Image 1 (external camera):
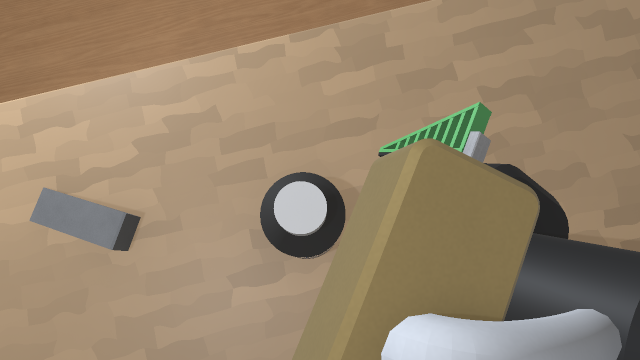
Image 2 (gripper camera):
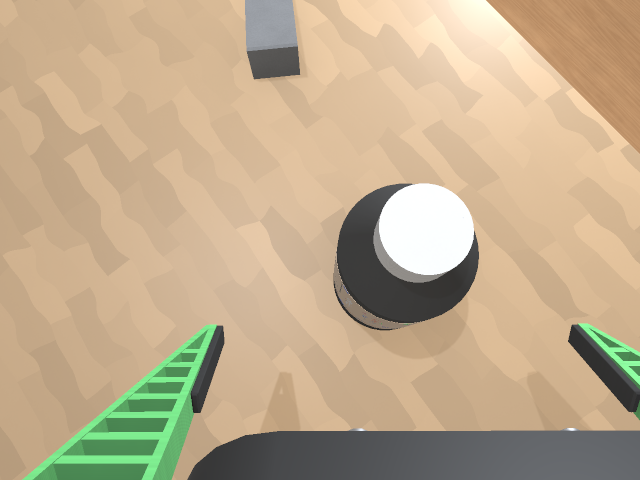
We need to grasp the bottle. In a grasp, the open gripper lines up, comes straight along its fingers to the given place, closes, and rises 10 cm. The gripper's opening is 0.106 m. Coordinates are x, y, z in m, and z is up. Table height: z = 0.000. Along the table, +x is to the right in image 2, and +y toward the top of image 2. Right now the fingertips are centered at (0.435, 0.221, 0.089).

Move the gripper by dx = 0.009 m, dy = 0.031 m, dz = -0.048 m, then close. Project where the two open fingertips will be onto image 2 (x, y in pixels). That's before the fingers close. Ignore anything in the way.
(272, 262) and (523, 261)

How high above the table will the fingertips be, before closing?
0.041 m

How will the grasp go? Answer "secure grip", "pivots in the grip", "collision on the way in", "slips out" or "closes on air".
secure grip

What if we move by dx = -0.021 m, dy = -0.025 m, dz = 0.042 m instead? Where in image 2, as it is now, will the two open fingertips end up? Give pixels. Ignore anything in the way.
(74, 448) and (586, 447)

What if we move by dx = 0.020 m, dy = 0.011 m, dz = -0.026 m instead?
(294, 305) and (583, 304)

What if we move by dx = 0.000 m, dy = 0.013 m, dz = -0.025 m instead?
(240, 301) and (529, 300)

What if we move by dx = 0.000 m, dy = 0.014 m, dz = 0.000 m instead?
(226, 287) and (563, 286)

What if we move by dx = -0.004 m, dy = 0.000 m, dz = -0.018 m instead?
(222, 335) and (529, 334)

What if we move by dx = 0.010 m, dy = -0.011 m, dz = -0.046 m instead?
(272, 364) and (539, 364)

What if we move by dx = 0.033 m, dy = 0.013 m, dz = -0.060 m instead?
(328, 309) and (571, 308)
